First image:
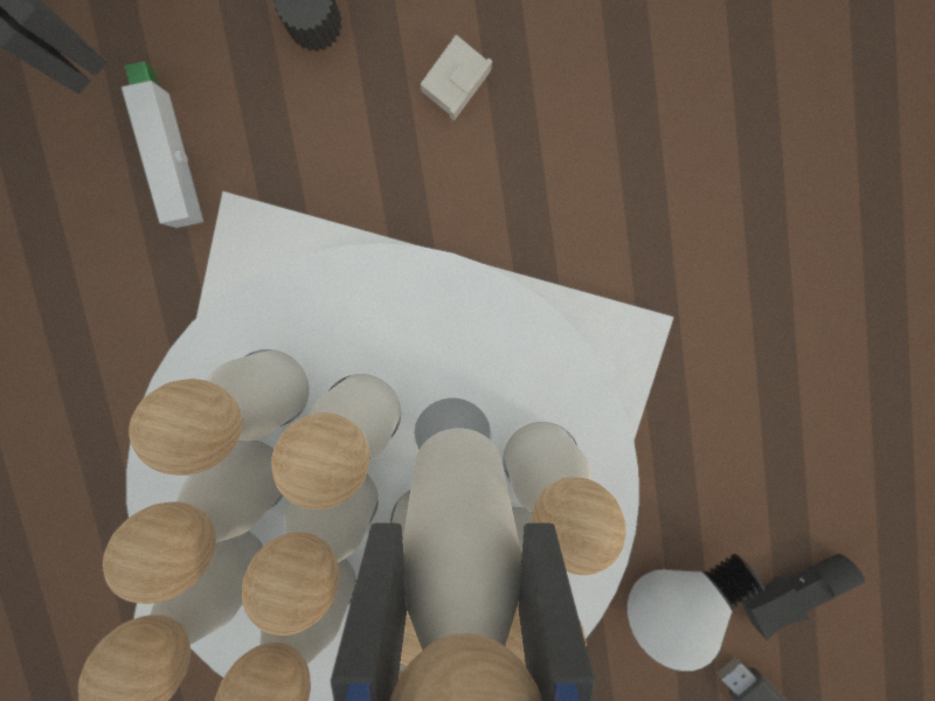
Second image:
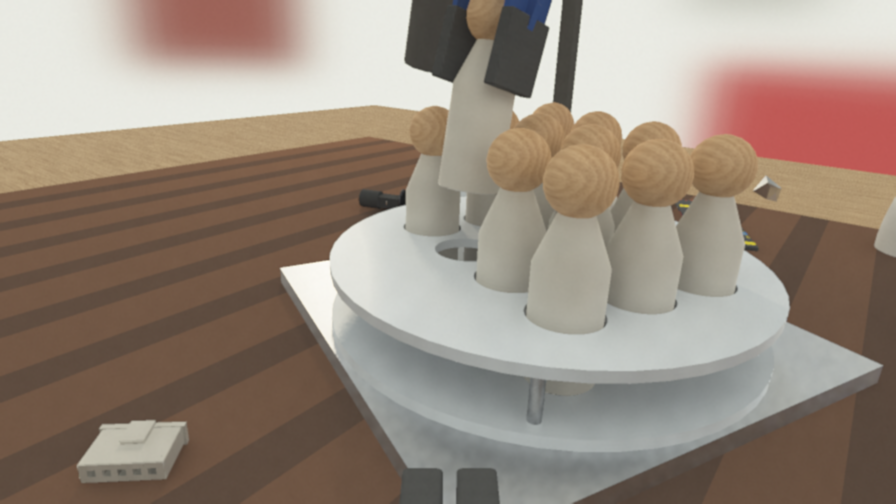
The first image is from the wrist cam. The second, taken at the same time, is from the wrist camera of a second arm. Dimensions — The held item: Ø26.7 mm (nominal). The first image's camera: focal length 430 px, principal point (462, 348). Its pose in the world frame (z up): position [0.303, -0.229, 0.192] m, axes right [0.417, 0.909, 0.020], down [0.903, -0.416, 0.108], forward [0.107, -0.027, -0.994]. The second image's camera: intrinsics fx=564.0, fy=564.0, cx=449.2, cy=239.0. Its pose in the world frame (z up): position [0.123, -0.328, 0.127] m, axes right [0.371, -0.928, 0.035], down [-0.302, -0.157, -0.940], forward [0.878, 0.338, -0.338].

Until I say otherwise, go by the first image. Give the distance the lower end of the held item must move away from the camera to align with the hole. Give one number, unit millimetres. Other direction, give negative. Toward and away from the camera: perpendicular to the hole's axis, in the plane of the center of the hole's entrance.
-1.0
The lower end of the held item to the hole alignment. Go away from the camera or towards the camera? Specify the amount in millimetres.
1.0 mm towards
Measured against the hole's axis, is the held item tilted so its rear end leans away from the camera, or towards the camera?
away
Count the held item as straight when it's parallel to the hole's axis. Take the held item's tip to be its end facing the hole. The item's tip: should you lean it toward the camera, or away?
away
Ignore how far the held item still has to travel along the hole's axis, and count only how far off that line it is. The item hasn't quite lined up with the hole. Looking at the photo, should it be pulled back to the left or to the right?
It should be pulled back to the left.
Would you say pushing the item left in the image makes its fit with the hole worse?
No
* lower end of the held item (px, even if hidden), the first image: (458, 467)
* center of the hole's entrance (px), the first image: (452, 436)
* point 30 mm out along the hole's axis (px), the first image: (452, 467)
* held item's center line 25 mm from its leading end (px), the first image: (459, 520)
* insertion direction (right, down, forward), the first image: [-0.02, -0.11, 0.99]
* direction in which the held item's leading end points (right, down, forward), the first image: [-0.03, -0.27, 0.96]
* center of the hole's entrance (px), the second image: (466, 249)
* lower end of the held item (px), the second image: (468, 188)
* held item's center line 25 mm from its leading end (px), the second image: (477, 131)
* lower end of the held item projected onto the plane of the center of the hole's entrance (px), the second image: (465, 247)
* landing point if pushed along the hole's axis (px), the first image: (457, 438)
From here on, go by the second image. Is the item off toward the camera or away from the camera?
away from the camera
